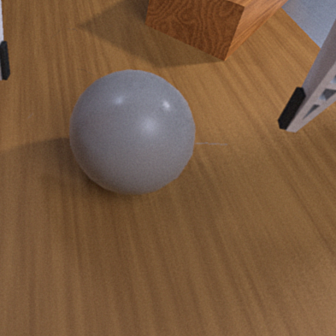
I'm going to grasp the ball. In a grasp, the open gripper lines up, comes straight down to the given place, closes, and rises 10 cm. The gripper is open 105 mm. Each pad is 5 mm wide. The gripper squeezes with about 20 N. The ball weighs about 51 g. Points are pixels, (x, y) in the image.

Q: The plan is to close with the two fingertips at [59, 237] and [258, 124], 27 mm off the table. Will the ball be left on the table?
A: Yes
